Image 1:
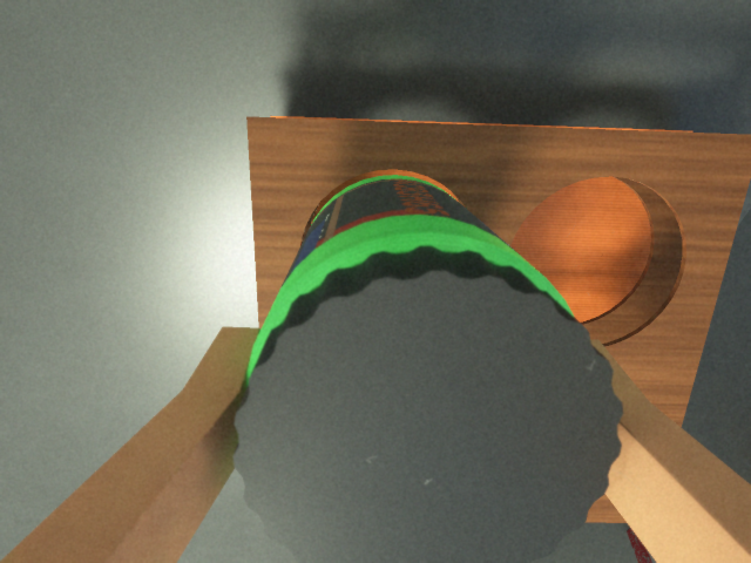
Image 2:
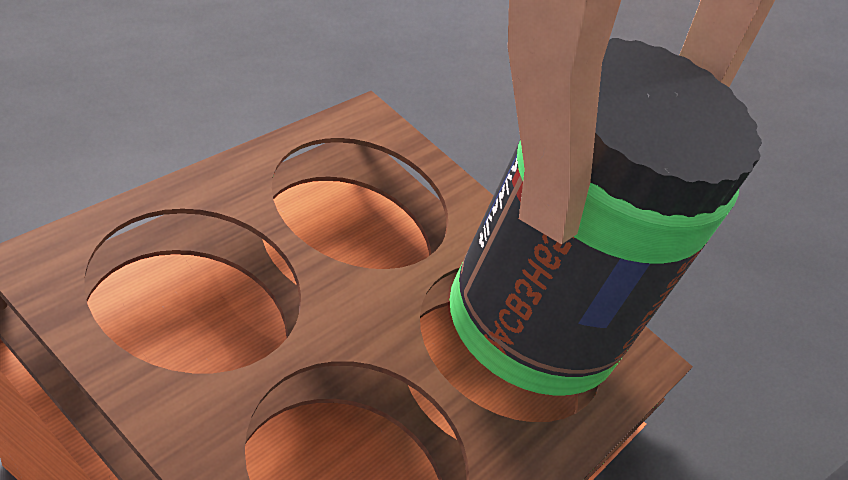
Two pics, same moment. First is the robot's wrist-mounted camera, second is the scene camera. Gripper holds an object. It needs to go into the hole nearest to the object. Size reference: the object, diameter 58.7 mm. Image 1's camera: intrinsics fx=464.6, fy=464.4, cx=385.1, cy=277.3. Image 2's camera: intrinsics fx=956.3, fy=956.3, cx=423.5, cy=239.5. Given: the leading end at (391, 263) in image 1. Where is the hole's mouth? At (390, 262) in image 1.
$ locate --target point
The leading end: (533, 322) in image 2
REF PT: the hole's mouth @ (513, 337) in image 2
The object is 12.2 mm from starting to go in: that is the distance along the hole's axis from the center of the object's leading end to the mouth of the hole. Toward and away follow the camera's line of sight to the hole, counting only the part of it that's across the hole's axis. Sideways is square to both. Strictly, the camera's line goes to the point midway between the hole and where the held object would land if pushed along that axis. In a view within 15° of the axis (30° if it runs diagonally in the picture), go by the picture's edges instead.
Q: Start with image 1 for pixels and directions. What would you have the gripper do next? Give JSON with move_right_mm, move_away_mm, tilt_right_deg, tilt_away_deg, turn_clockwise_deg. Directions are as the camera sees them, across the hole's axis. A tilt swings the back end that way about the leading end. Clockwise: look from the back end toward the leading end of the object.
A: {"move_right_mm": -0.3, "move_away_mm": 3.2, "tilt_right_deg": -2, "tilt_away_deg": -1, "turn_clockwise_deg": 0}
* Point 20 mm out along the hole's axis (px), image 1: (392, 280)
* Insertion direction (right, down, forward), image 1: [-0.01, -0.32, 0.95]
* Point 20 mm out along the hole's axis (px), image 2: (535, 300)
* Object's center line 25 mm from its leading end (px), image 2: (562, 273)
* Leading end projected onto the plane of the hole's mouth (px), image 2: (520, 344)
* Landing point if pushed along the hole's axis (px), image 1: (391, 253)
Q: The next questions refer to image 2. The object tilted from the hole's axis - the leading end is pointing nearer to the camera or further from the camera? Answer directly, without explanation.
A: Further
